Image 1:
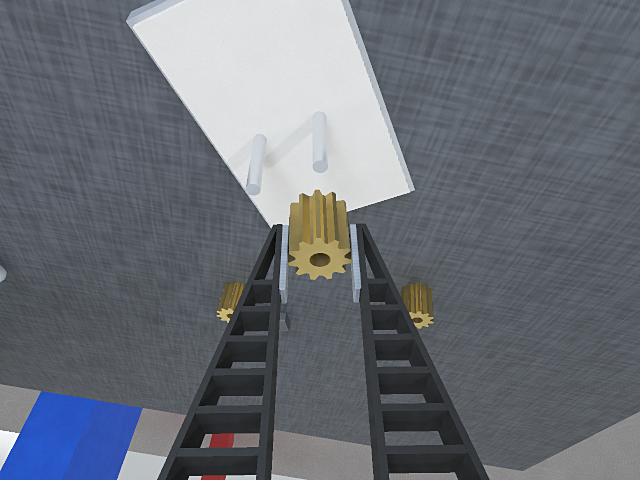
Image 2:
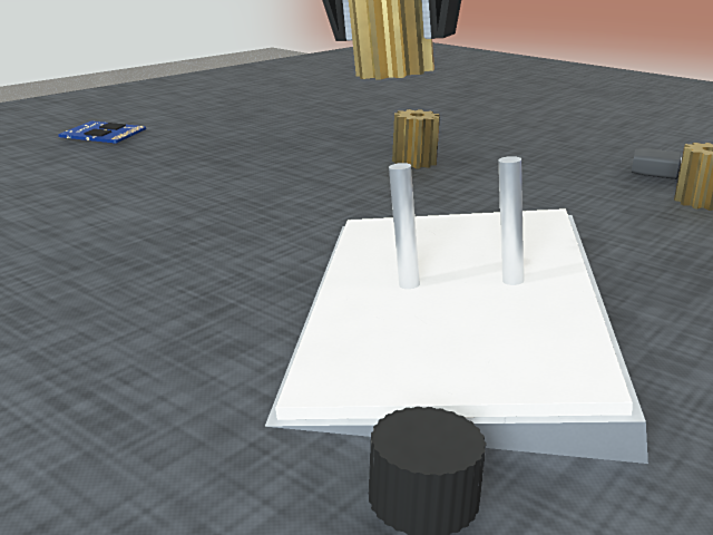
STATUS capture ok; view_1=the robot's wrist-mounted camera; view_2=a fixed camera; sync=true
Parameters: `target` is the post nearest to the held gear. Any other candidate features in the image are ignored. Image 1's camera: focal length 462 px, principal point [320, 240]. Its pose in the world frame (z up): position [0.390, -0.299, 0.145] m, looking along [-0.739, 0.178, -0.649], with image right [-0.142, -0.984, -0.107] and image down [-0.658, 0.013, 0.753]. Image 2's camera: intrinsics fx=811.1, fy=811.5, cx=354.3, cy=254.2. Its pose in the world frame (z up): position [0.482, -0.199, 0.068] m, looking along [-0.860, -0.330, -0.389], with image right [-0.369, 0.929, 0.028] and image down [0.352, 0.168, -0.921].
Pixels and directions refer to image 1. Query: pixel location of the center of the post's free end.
[320, 166]
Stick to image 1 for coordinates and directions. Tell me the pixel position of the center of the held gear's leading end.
[318, 211]
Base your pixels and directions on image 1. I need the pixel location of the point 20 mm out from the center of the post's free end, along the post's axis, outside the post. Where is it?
[320, 199]
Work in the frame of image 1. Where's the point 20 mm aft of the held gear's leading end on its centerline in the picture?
[319, 253]
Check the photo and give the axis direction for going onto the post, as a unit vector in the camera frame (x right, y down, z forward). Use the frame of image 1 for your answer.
[-0.01, -0.72, 0.69]
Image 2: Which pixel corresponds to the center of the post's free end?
[399, 166]
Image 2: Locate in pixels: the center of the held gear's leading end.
[395, 72]
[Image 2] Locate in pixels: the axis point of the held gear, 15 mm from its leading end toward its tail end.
[390, 14]
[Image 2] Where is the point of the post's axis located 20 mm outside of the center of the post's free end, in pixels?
[394, 95]
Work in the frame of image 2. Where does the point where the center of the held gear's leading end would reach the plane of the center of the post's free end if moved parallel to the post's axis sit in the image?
[402, 166]
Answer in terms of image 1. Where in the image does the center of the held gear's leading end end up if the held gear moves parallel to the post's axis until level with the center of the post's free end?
[317, 166]
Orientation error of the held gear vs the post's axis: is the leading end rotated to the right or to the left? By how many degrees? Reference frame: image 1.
Left, 0.9°
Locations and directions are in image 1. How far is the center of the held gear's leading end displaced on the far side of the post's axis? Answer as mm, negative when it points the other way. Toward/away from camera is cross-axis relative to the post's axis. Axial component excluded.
0
